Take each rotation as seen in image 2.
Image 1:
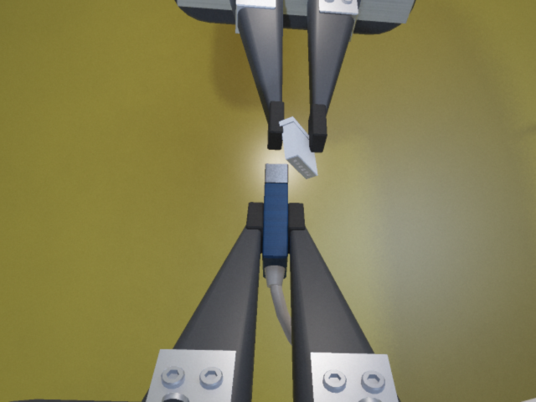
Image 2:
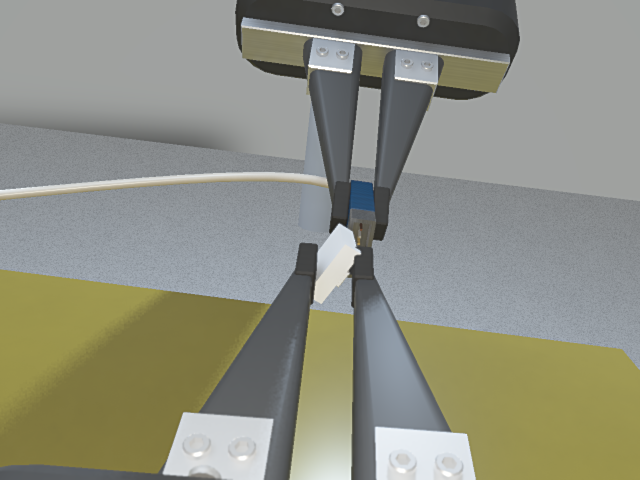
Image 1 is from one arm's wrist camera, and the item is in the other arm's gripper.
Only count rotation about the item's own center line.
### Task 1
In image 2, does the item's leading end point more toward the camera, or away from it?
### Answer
Away
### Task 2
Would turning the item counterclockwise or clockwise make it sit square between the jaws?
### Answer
Counterclockwise
